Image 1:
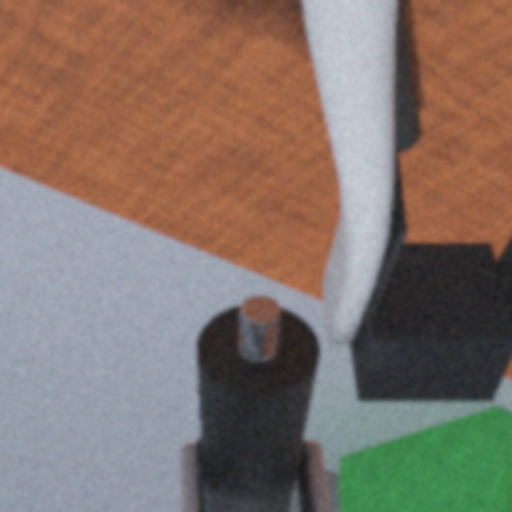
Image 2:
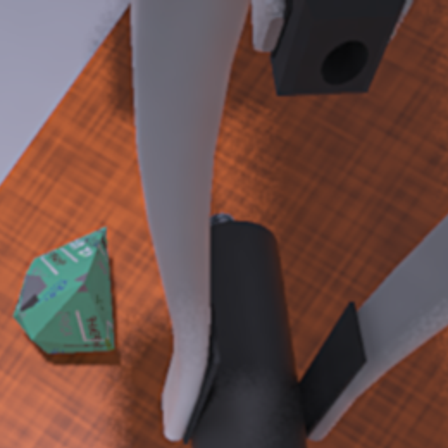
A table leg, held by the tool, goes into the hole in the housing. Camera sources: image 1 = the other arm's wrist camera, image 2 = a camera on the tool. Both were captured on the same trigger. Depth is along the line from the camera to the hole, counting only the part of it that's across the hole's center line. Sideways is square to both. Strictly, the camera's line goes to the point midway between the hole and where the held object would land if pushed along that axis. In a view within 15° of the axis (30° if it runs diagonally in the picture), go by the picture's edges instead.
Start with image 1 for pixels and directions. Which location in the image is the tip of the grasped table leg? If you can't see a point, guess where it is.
(260, 308)
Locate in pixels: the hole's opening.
(419, 355)
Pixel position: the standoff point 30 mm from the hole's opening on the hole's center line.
(384, 461)
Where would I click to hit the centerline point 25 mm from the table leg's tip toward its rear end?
(254, 390)
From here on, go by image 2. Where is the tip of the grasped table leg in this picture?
(218, 225)
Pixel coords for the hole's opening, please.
(344, 63)
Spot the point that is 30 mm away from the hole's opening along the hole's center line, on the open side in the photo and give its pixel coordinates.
(369, 168)
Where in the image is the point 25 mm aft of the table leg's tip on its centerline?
(229, 310)
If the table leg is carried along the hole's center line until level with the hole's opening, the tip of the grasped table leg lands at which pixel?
(212, 174)
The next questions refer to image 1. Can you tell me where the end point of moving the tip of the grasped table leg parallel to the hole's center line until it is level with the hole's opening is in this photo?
(267, 243)
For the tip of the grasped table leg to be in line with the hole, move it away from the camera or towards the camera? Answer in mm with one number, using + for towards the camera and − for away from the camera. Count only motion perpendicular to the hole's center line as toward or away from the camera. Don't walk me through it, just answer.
20.1
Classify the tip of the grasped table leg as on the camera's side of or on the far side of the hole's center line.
far side
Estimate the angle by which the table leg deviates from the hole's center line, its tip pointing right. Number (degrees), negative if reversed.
-1
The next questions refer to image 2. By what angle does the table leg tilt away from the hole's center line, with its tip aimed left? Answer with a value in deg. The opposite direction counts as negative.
1
